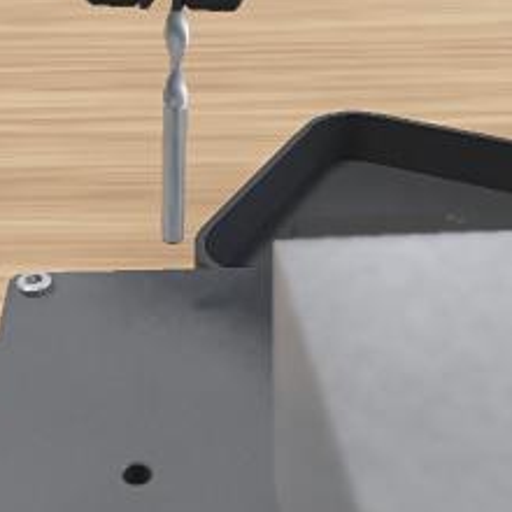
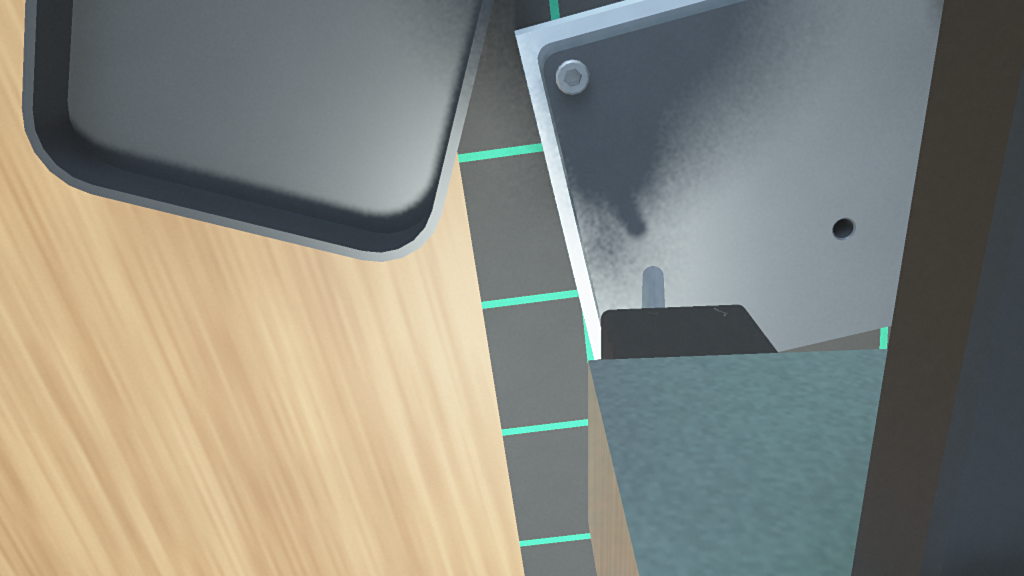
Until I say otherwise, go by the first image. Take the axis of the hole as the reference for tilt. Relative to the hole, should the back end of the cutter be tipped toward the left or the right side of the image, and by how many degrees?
Toward the left side, 3 degrees
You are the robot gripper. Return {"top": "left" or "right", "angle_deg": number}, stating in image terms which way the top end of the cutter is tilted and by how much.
{"top": "right", "angle_deg": 3}
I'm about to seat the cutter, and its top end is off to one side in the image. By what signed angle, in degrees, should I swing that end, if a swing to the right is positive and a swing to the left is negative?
-3°
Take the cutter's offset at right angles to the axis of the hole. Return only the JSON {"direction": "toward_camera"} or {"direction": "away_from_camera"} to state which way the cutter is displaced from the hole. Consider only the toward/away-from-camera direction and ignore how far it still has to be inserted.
{"direction": "away_from_camera"}
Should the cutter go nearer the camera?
Yes
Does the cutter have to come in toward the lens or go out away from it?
in
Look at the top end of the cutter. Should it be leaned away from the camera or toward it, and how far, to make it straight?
Toward the camera, 10 degrees
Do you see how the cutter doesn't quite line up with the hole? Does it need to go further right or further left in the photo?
It needs to go further left.
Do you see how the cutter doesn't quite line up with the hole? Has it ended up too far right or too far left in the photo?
It's ended up too far right.
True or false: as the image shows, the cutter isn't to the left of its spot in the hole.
True
